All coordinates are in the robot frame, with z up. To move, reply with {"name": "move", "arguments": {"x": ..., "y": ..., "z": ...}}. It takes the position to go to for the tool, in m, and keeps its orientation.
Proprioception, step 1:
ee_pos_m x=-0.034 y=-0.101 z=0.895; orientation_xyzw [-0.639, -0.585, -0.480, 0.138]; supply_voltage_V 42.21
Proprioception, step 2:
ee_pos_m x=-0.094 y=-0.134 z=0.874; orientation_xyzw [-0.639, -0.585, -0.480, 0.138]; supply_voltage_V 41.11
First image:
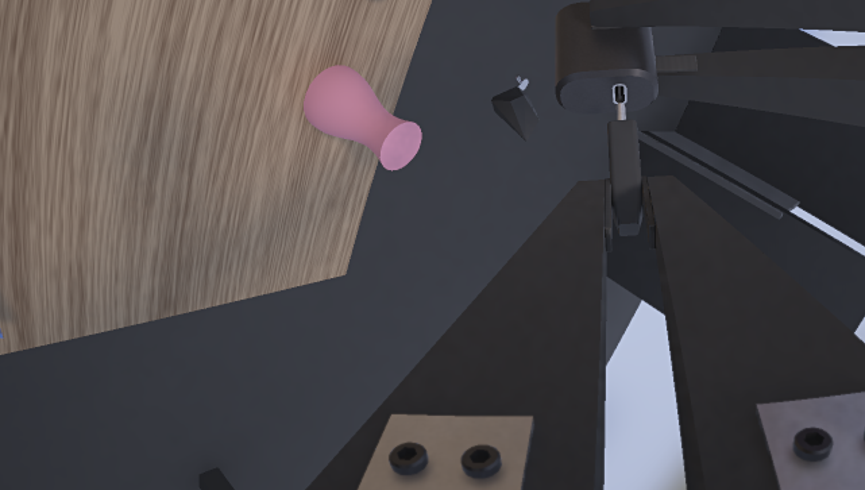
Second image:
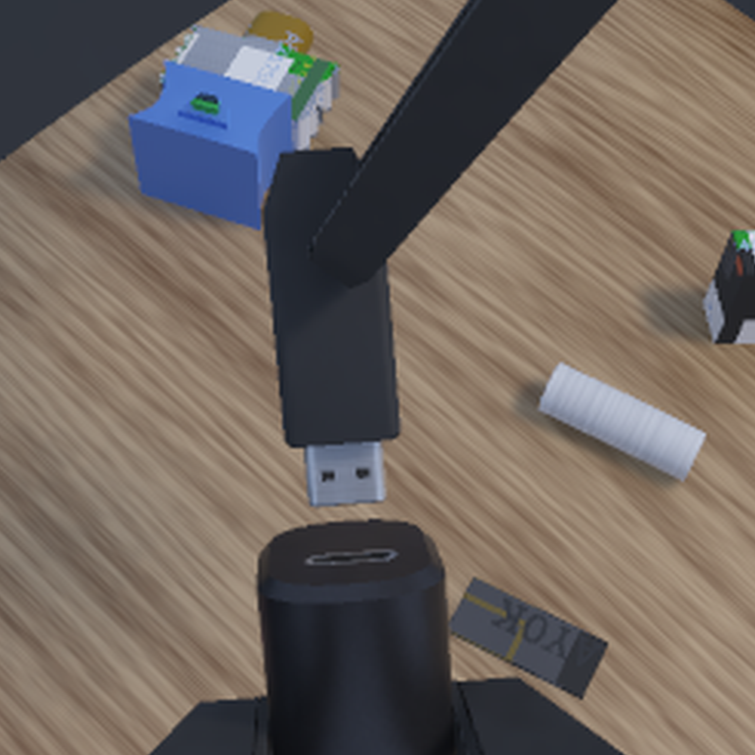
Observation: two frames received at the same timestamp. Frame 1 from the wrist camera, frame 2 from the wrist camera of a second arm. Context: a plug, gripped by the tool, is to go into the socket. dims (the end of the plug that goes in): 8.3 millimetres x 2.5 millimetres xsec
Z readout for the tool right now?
0.874
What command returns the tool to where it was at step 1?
{"name": "move", "arguments": {"x": -0.034, "y": -0.101, "z": 0.895}}
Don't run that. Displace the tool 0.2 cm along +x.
{"name": "move", "arguments": {"x": -0.092, "y": -0.134, "z": 0.874}}
